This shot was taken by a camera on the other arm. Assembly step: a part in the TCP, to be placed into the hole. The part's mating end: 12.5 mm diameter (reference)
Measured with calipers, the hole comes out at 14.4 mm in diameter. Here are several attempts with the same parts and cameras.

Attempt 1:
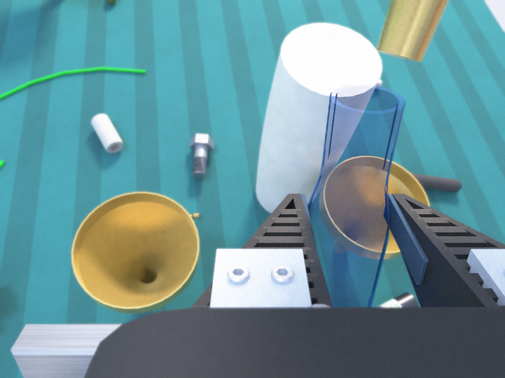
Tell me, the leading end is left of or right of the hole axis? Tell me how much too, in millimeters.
Right, 5.1 mm
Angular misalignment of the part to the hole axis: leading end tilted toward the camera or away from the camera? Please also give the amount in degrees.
Toward, 18 degrees
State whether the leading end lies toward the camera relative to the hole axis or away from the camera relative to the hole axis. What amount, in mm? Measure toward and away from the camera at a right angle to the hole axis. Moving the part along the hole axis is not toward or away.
Away, 2.2 mm
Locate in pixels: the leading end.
(398, 56)
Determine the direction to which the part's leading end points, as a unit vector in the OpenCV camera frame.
[-0.25, 0.91, 0.34]

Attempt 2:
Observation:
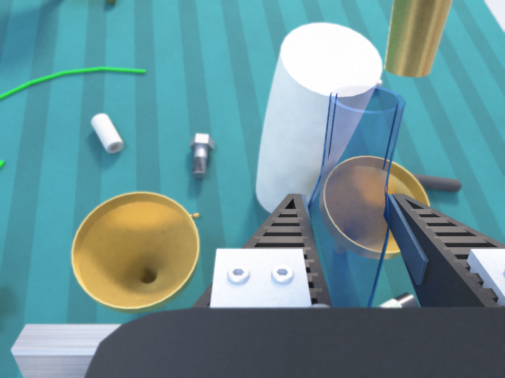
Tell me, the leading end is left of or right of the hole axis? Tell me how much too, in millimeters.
Right, 7.5 mm
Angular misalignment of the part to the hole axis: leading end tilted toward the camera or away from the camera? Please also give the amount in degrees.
0 degrees
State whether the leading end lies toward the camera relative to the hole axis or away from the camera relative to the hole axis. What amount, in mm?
Away, 4.4 mm
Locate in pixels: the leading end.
(406, 69)
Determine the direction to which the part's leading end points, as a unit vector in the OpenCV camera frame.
[0.00, 0.82, 0.57]

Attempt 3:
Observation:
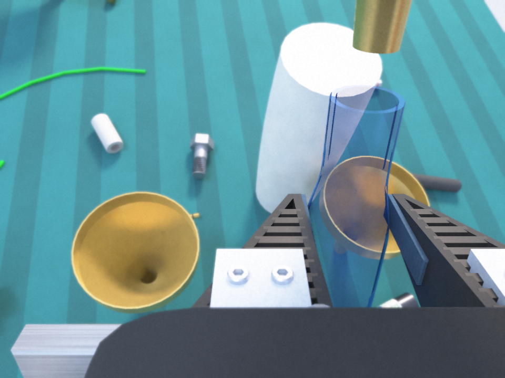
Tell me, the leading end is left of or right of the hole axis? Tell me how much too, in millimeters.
0.0 mm
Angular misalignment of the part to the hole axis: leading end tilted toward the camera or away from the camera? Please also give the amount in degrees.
0 degrees
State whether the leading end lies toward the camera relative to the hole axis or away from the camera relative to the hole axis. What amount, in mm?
0.0 mm
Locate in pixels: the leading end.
(375, 46)
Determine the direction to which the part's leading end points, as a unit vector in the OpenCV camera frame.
[0.00, 0.82, 0.57]

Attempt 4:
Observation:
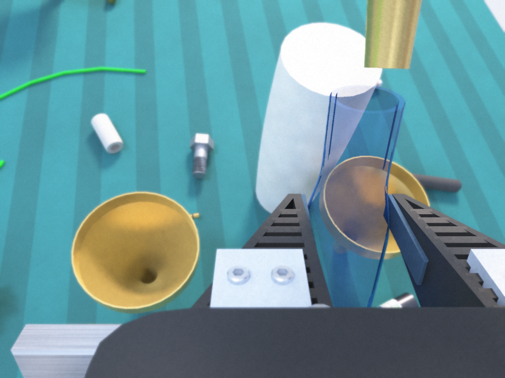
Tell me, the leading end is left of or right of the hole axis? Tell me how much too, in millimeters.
Right, 3.1 mm
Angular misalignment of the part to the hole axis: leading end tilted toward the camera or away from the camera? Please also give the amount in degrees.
Toward, 18 degrees
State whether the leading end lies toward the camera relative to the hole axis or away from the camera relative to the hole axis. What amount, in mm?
Away, 3.8 mm
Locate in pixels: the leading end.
(386, 68)
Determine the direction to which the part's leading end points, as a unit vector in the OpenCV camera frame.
[-0.02, 0.96, 0.29]

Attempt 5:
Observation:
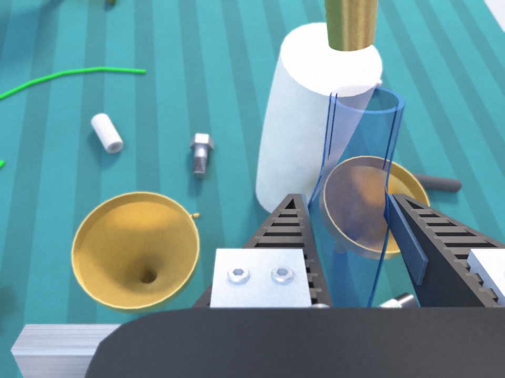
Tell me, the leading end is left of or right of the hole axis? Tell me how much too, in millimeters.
Left, 5.3 mm
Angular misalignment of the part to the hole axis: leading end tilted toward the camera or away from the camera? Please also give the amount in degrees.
Away, 9 degrees
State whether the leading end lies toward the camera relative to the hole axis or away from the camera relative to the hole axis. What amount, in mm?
Away, 1.0 mm
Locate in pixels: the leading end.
(351, 41)
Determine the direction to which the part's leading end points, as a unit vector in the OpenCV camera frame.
[0.16, 0.74, 0.66]
